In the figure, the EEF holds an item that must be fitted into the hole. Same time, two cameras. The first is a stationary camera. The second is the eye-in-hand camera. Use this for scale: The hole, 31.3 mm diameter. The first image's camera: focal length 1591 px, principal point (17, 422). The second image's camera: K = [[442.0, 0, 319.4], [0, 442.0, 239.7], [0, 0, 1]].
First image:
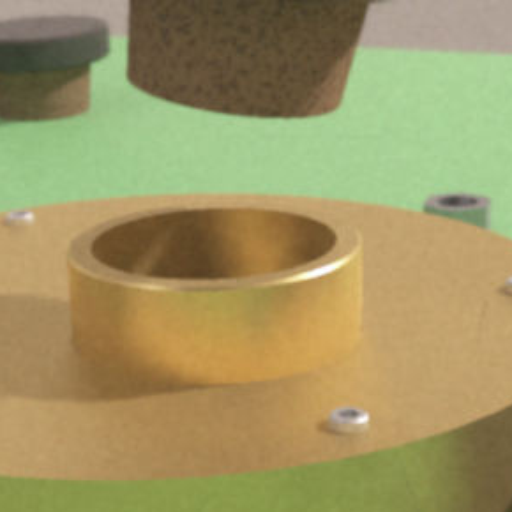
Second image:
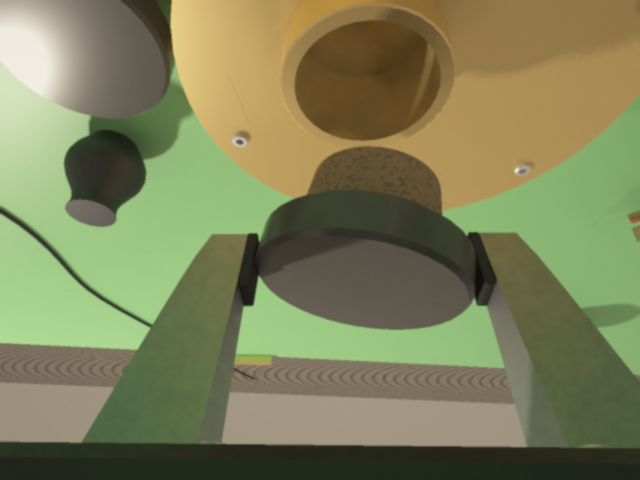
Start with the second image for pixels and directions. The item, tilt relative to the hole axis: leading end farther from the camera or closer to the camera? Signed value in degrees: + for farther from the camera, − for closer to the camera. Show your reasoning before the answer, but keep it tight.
If it were straight, the item would be seen about 52° from end-on
It's seen about 53° from end-on
Its rear end leans 53 - 52 = 1° farther from the camera, so its leading end points closer to the camera
Final answer: -1

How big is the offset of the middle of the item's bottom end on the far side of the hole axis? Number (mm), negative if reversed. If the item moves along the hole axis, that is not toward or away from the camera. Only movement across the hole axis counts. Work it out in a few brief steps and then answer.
The second image: leading end at (375, 190), hole at (366, 88)
The first image: leading end at (233, 88), hole at (212, 241)
Let g be the gap along the axis, d the offset away from the second image's camera, and s the offset to the right in the second image
s ≈ 0.5 mm
In the second image it looks 21.5 mm out along the axis: 0.64 g + 0.77 d = 21.5
In the first image it looks 19.9 mm out along the axis: 0.96 g + 0.28 d + 0.08 s = 19.9
Solving: g = 16.6 mm, d = 14.2 mm
Final answer: 14.2

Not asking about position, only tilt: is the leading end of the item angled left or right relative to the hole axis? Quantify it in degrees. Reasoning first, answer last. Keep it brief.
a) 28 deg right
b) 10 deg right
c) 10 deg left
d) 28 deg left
Leading end at (375, 190)
20 mm back along its center line: (362, 269)
If it were straight, that would be at (381, 269)
The difference has a component of 18.1 px left
At about 5.04 px/mm, that's 18.1 / 5.04 = 3.6 mm
Its rear end leans asin(3.6 / 20) = 10° that way, so its leading end points right
Final answer: b
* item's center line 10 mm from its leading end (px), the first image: (245, 11)
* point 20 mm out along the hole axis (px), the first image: (208, 84)
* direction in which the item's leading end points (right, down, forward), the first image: [-0.10, 0.89, 0.44]
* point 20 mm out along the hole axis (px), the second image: (371, 158)
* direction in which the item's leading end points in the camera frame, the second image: [0.19, -0.85, 0.49]
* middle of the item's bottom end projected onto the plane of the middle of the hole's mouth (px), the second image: (372, 136)
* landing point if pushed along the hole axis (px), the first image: (235, 210)

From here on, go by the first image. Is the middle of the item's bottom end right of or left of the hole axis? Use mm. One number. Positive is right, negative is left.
3.1

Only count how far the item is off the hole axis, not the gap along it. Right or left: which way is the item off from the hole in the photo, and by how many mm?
Right, 3.1 mm
